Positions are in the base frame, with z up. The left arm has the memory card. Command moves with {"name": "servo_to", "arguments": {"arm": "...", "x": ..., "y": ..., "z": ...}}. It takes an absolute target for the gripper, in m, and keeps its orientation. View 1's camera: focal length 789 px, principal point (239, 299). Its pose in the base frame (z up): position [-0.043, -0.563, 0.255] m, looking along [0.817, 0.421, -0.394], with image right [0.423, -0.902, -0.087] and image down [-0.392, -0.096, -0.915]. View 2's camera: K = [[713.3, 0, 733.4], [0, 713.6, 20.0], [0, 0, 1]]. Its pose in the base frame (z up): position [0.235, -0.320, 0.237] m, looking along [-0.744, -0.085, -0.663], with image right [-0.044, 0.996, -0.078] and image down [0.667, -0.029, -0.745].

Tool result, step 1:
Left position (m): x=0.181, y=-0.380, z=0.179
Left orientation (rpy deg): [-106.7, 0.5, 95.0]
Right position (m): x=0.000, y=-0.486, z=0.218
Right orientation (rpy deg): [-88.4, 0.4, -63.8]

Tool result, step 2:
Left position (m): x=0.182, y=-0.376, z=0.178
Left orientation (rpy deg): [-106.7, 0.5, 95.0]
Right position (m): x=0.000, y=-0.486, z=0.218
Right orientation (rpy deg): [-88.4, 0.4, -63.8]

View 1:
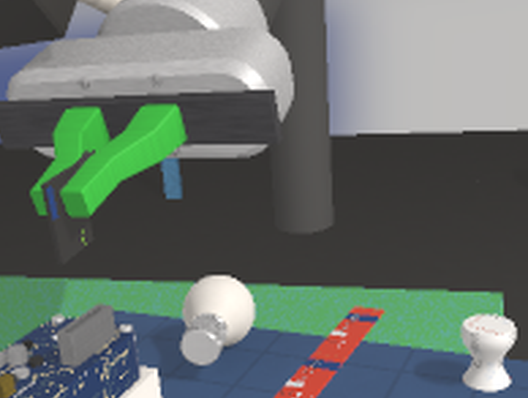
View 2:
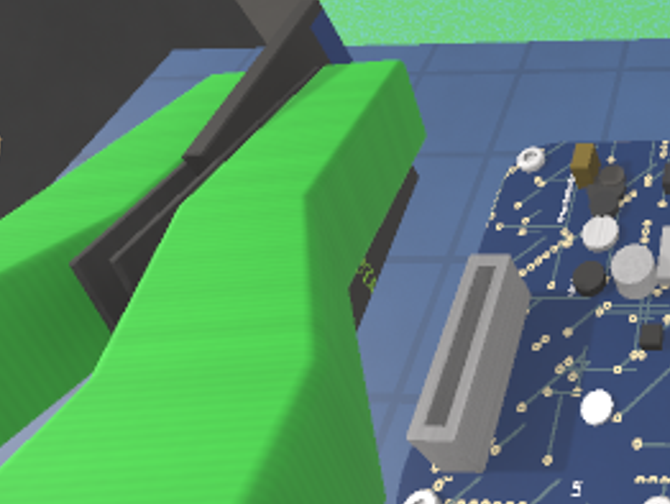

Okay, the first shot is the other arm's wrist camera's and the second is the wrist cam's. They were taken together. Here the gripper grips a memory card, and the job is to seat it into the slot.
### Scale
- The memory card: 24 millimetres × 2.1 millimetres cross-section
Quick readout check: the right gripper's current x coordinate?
0.000
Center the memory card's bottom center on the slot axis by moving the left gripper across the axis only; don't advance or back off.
{"name": "servo_to", "arguments": {"arm": "left", "x": 0.181, "y": -0.375, "z": 0.178}}
